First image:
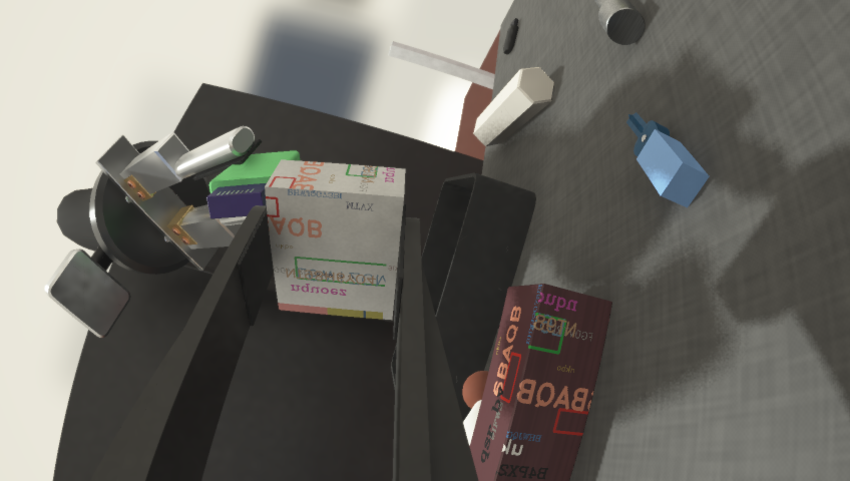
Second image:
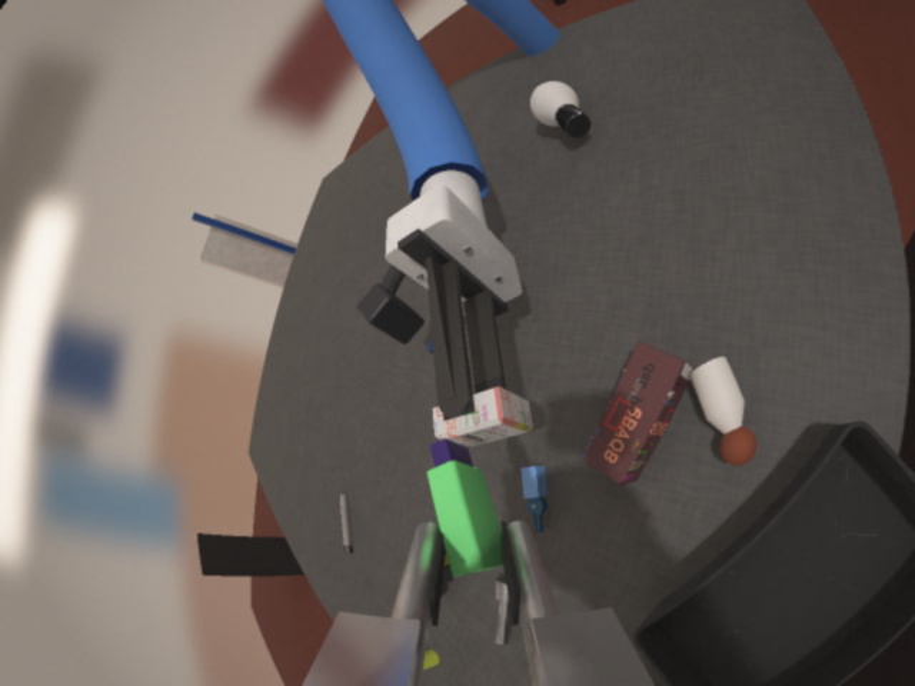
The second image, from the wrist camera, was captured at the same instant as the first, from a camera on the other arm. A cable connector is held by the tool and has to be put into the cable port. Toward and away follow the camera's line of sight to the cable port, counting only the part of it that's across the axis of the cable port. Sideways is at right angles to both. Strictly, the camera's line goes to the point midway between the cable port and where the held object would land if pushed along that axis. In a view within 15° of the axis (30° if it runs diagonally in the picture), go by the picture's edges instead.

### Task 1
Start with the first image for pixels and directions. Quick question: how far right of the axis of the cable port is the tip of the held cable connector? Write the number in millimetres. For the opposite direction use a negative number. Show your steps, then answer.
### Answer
Tip at (234, 206), cable port at (336, 212)
Gap along the axis ≈ 10.1 mm
Pushed straight in, it lands at (223, 224)
Its miss has a component of 97.7 px left
Scale that way ≈ 3.61 px/mm
Offset = 97.7 / 3.61 = 27.1 mm
So: -27.1

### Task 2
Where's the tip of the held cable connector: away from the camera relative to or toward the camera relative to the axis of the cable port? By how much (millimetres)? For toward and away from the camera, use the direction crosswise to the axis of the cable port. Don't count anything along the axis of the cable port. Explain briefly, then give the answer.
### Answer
The first image: tip at (234, 206), cable port at (336, 212)
The second image: tip at (449, 446), cable port at (478, 437)
Let g be the gap along the axis, d the offset away from the first image's camera, and s the offset to the right in the first image
s ≈ -27.1 mm
In the first image it looks -6.5 mm out along the axis: 0.55 g - 0.82 d - 0.18 s = -6.5
In the second image it looks 2.4 mm out along the axis: 0.97 g - 0.19 d + 0.13 s = 2.4
Solving: g = 10.2 mm, d = 20.7 mm
So: 20.7 mm away

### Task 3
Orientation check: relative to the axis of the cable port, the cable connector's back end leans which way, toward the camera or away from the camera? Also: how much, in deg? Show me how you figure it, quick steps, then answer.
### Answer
Tip at (234, 206)
30 mm back along its center line: (259, 179)
If it were straight, that would be at (263, 162)
The difference has a component of 15.3 px away from the camera
At about 2.35 px/mm, that's 15.3 / 2.35 = 6.5 mm
Its back end leans asin(6.5 / 30) = 13° that way, so its tip points toward the camera
So: 13 deg away

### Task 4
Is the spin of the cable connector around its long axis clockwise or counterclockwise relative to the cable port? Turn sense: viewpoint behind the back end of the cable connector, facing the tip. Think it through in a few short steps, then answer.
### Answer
Across its tip, its midline runs from (232, 194) to (236, 217)
Matched to the cable port, that would run from (234, 194) to (235, 217)
So it's rolled about 7° clockwise
So: clockwise

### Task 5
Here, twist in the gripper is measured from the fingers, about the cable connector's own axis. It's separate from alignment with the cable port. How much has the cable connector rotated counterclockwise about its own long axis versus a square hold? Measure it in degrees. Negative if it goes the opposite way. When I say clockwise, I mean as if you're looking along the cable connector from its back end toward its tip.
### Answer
29

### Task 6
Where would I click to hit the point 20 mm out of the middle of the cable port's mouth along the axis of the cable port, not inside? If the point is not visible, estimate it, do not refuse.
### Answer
(346, 177)

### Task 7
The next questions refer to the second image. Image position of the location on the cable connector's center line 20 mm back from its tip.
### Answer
(462, 494)

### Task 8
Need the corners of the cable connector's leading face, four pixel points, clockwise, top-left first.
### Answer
(429, 444), (445, 437), (468, 447), (453, 454)

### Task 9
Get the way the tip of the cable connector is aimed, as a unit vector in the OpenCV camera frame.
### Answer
[-0.25, -0.77, 0.59]

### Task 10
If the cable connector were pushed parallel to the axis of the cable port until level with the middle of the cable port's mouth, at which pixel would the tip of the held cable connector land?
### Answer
(447, 422)
